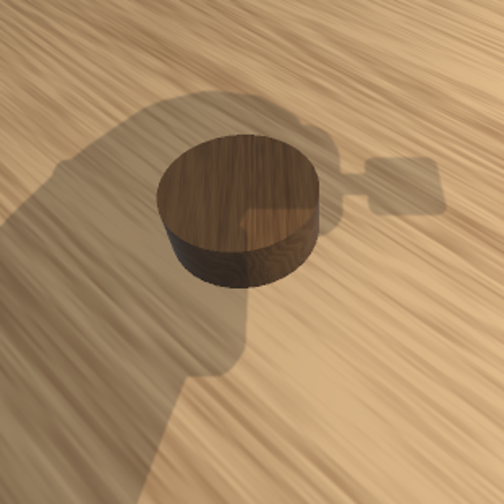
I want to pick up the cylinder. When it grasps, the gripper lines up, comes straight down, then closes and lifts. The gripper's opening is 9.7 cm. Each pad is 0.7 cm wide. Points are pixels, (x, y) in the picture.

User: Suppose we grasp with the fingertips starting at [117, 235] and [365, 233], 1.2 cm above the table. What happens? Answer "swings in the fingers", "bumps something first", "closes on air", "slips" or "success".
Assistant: success
